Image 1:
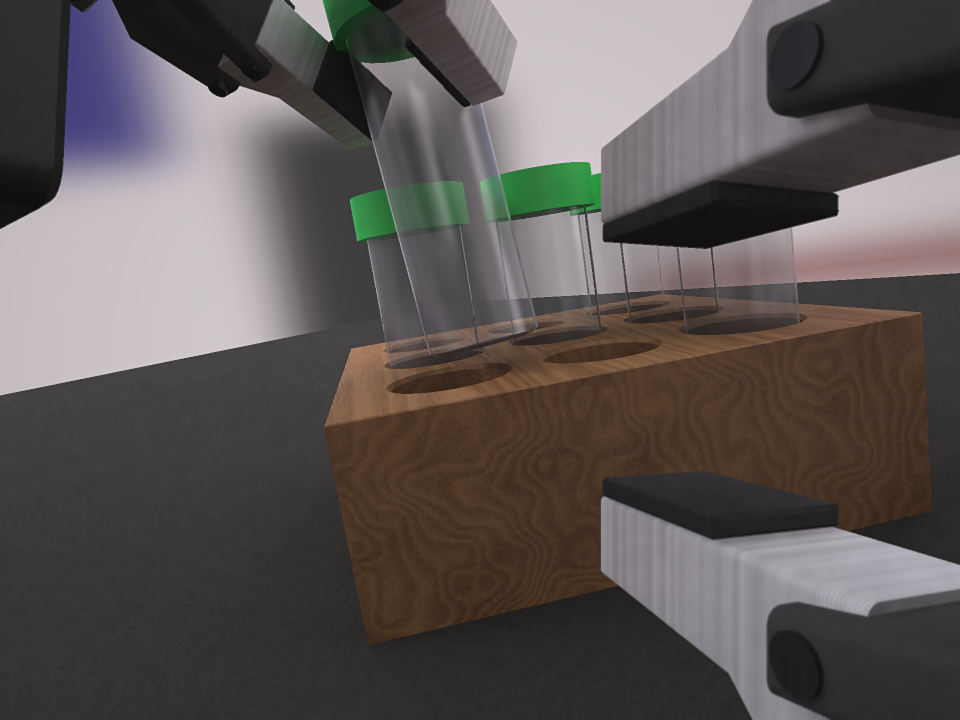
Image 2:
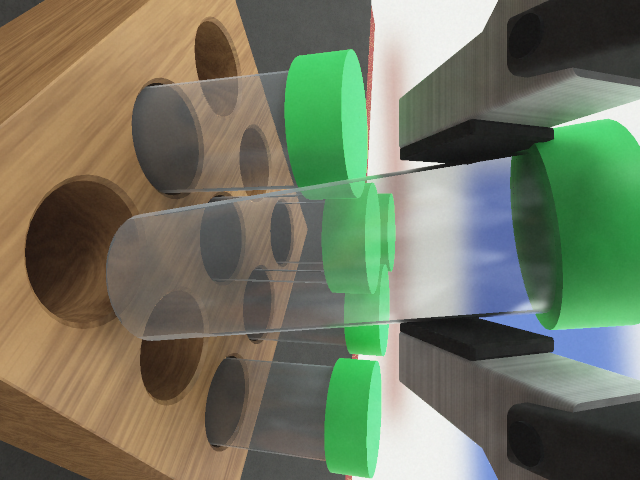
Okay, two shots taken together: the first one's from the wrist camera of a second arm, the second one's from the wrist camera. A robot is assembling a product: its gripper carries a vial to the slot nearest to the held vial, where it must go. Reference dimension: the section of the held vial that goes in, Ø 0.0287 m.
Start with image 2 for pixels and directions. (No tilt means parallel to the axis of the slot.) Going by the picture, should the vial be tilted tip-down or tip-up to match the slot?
tip-up
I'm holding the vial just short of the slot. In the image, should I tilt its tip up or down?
Up
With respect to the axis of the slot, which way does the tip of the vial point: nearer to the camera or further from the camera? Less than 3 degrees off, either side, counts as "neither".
neither
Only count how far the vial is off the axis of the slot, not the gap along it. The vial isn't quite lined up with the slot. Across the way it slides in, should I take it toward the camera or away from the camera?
toward
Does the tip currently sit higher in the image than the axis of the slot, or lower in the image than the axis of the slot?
Lower
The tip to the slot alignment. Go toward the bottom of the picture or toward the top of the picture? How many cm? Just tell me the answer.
0.53 cm up
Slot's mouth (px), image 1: [449, 377]
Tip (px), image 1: [484, 343]
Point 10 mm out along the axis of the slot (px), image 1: [442, 338]
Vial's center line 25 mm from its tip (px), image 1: [459, 248]
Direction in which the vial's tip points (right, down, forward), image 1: [0.25, 0.96, 0.08]
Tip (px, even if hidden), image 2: [150, 276]
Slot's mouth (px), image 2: [96, 251]
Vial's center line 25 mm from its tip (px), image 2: [250, 264]
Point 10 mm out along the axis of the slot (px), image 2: [135, 251]
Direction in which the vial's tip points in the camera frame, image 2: [-0.96, 0.12, 0.27]
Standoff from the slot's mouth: 0.67 cm
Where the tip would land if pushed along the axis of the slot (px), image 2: [125, 275]
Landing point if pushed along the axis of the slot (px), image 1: [488, 368]
